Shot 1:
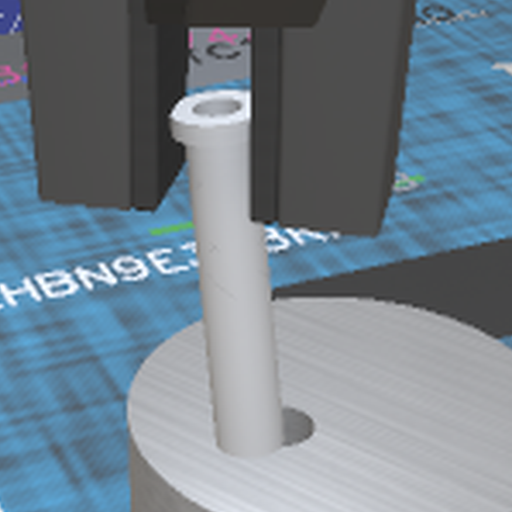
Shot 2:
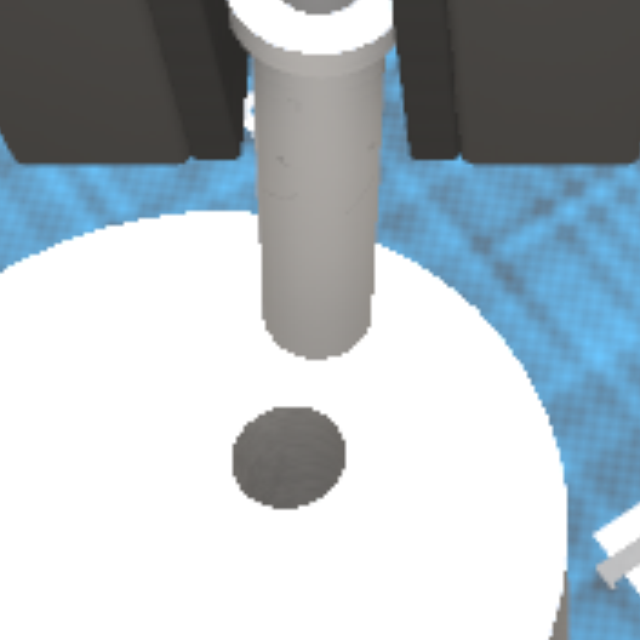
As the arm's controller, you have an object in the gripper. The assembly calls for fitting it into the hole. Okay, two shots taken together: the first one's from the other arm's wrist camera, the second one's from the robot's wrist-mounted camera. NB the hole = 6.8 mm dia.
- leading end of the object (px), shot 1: (250, 440)
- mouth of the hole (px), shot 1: (280, 425)
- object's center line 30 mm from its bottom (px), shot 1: (221, 148)
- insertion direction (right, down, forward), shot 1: [0.06, 0.93, 0.37]
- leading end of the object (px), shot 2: (317, 310)
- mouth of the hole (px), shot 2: (288, 456)
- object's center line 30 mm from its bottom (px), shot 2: (318, 23)
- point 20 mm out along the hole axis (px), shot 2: (248, 278)
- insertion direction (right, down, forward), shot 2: [0.00, 0.56, 0.83]
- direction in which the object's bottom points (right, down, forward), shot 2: [-0.10, 0.51, 0.85]
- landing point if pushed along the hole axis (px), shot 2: (322, 339)
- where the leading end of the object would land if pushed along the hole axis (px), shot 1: (250, 469)
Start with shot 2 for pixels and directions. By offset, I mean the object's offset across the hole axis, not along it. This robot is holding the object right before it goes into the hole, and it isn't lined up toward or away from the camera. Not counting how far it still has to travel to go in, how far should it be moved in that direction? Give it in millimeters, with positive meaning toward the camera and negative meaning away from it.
+7.3 mm
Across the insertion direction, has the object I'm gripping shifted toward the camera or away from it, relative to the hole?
It has shifted away from the camera.
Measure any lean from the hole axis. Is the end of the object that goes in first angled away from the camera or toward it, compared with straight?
away
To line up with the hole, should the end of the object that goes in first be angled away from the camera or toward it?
toward
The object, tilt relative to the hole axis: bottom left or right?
left
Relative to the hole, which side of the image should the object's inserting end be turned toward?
Right
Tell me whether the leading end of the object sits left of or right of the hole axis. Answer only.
right
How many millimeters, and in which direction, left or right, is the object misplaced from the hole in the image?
3.3 mm, right
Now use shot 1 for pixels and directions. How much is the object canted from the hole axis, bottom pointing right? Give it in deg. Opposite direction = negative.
5
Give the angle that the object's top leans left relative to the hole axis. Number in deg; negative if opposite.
5
